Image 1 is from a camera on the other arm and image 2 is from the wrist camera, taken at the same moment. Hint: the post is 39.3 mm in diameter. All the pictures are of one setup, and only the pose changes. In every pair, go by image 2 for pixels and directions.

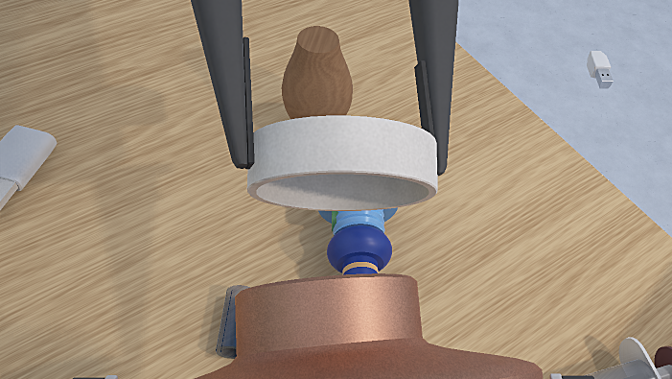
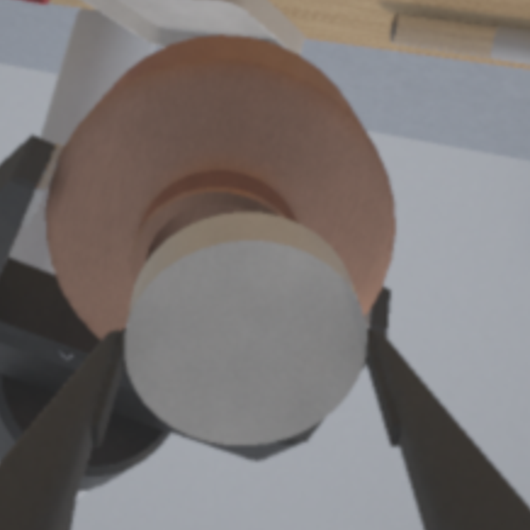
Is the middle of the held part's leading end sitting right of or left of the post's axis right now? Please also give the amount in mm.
Right, 5.7 mm
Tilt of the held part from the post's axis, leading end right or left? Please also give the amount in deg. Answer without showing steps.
Left, 3°
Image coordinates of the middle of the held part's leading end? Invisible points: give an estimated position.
(243, 314)
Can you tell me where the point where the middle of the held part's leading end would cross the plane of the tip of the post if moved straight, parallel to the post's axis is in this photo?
(243, 267)
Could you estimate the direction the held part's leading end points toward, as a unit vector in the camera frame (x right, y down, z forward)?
[-0.05, -0.39, 0.92]
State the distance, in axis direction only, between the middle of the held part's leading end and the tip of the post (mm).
21.4 mm

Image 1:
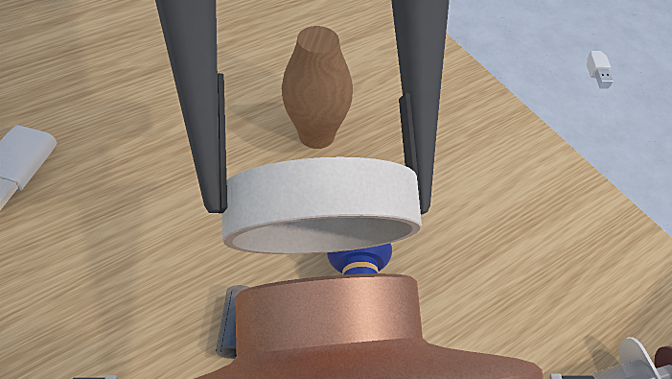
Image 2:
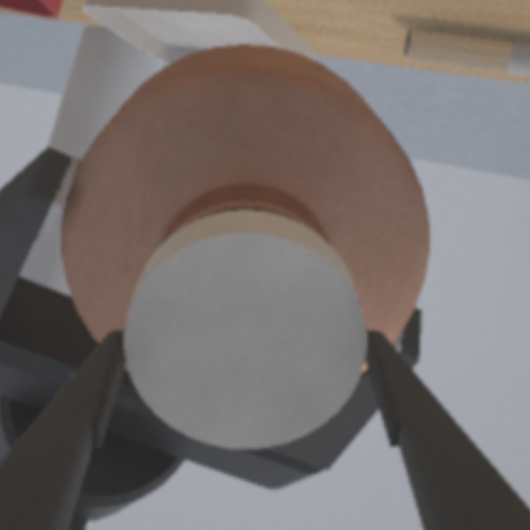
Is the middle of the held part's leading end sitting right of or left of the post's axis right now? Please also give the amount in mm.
0.0 mm
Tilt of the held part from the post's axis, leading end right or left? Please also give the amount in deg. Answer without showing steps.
0°
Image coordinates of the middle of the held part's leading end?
(245, 315)
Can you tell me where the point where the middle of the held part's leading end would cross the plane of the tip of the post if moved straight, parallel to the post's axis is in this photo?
(245, 291)
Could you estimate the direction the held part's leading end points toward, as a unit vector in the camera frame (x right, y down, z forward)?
[0.00, -0.31, 0.95]
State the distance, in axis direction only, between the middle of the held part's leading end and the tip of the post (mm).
11.1 mm

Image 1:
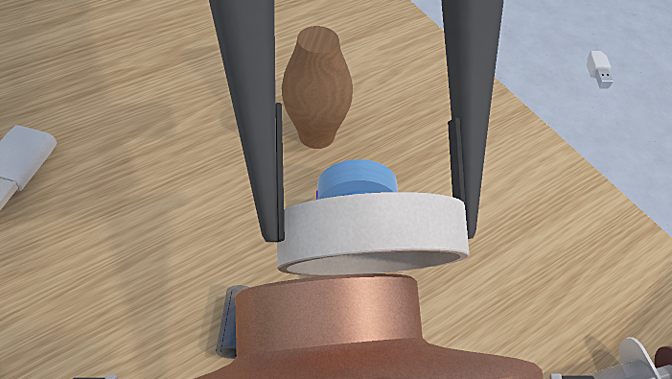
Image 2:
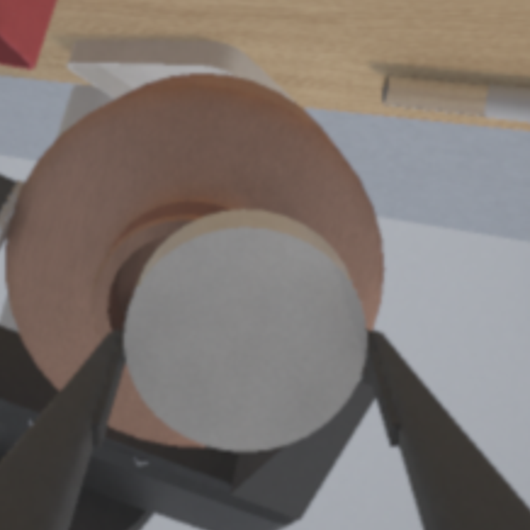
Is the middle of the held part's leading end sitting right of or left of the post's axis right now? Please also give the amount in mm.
Right, 11.6 mm
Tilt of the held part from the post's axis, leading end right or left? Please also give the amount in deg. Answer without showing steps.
Left, 1°
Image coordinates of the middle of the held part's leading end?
(245, 317)
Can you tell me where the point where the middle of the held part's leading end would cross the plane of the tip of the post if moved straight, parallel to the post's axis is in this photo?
(245, 308)
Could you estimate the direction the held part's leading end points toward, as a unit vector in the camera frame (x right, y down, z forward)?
[-0.01, -0.25, 0.97]
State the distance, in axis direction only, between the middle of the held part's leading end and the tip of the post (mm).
4.8 mm
